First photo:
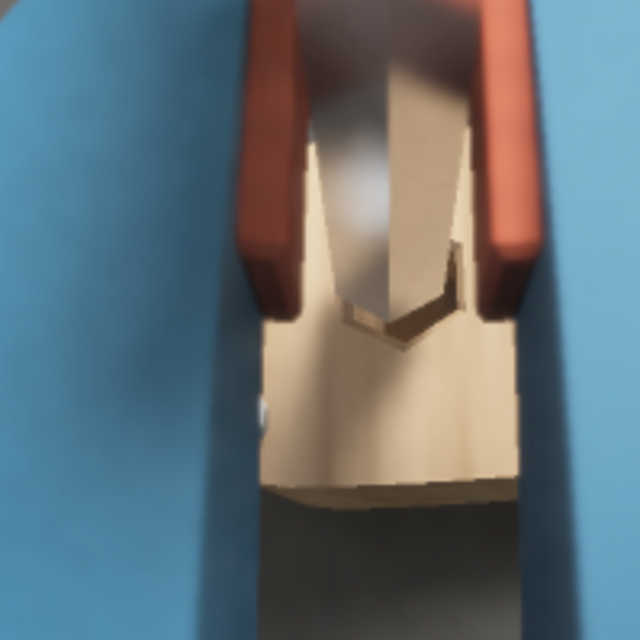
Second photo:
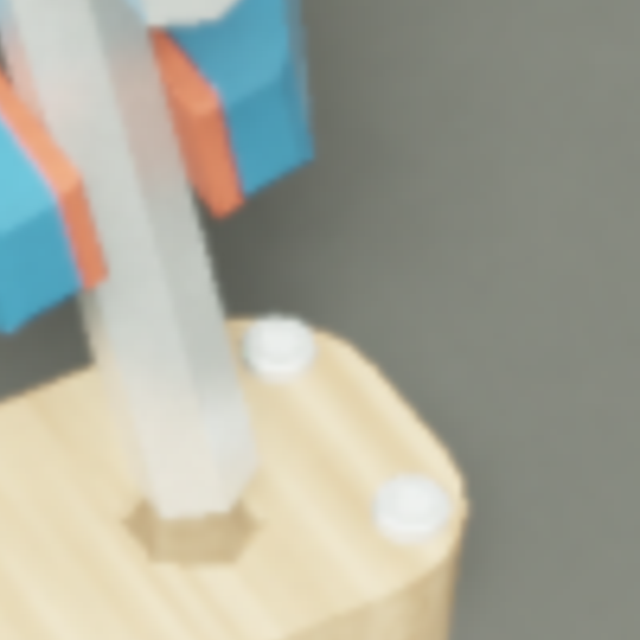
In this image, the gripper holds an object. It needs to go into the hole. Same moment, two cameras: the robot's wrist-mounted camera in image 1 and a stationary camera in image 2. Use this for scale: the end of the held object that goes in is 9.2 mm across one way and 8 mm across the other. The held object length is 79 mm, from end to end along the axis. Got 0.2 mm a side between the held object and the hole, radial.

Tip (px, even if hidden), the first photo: (389, 267)
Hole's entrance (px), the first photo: (402, 283)
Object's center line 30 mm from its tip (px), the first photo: (389, 86)
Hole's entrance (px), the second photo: (192, 514)
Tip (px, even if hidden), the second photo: (196, 473)
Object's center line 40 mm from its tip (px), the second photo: (91, 97)
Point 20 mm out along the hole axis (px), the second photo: (204, 312)
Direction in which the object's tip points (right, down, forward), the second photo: [0.23, 0.54, 0.81]
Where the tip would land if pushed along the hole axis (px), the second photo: (194, 513)
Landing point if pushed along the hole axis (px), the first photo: (401, 283)

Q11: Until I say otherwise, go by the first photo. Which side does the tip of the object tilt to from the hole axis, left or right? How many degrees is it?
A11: Left, 13°

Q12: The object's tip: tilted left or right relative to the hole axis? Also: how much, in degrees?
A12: Left, 13°

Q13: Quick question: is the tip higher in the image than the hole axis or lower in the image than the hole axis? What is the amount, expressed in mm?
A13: 0.0 mm
